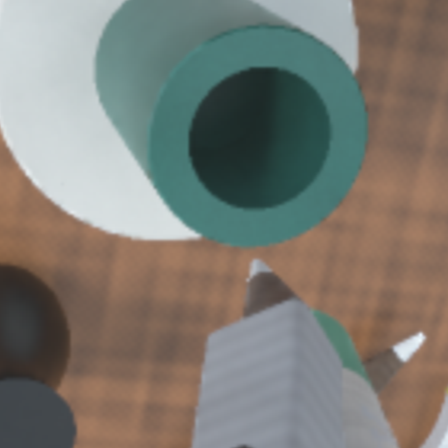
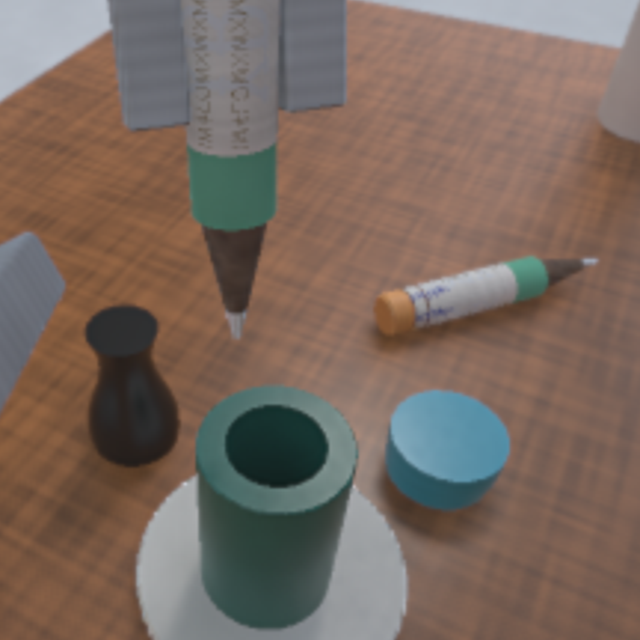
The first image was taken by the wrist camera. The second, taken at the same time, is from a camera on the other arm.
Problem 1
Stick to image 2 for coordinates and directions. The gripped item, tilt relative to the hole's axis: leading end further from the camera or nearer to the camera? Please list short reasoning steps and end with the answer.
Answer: If it were straight, the gripped item would be seen about 46° from end-on
It's seen about 54° from end-on
Its back end leans 54 - 46 = 8° further from the camera, so its leading end points nearer to the camera
Answer: nearer
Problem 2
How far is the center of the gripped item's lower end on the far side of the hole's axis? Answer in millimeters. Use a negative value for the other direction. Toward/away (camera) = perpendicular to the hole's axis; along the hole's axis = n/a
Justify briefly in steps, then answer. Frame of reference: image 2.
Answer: Image 2: leading end at (236, 336), hole at (276, 444)
Image 1: leading end at (256, 264), hole at (260, 139)
Let g be the gap along the axis, d the offset away from image 2's camera, and s the offset to the right in image 2
s ≈ -8.9 mm
In image 2 it looks 19.7 mm out along the axis: 0.61 g + 0.79 d + 0.04 s = 19.7
In image 1 it looks 10.7 mm out along the axis: 0.37 g - 0.5 d - 0.79 s = 10.7
Solving: g = 21.6 mm, d = 8.7 mm
Answer: 8.7
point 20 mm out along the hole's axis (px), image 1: (302, 178)
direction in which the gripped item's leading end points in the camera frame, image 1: [-0.19, -0.32, 0.93]
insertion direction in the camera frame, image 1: [-0.32, -0.25, 0.91]
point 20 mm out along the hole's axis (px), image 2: (282, 378)
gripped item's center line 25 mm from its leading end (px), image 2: (233, 217)
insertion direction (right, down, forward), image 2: [0.02, 0.68, 0.73]
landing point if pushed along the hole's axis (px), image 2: (235, 409)
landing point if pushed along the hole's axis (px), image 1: (216, 213)
